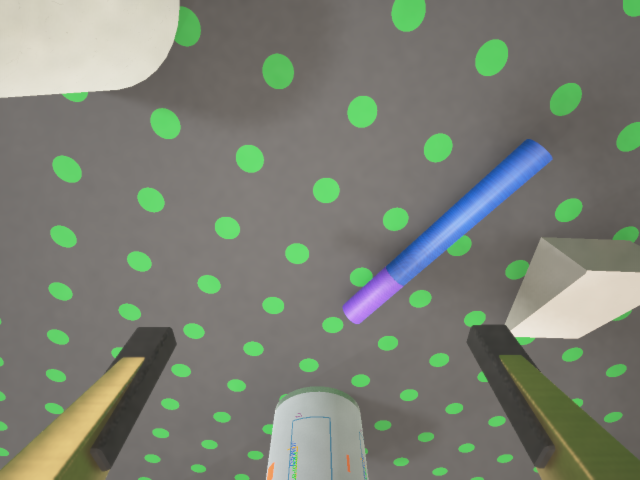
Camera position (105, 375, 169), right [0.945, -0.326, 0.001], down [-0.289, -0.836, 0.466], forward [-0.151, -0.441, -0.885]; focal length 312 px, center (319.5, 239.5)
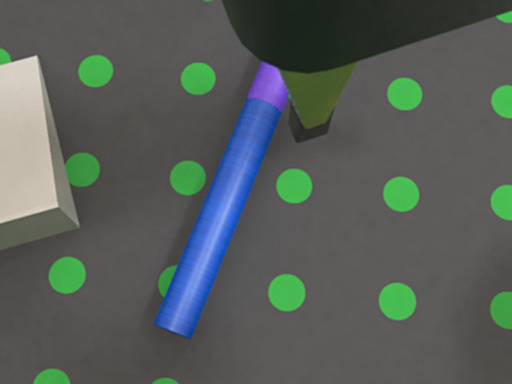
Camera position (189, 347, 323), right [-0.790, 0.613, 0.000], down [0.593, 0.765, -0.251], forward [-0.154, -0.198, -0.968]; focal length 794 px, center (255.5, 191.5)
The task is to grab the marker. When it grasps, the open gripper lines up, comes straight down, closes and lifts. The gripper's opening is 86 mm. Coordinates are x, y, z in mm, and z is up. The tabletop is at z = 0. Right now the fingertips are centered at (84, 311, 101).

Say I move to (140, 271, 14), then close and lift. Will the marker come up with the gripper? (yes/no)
no
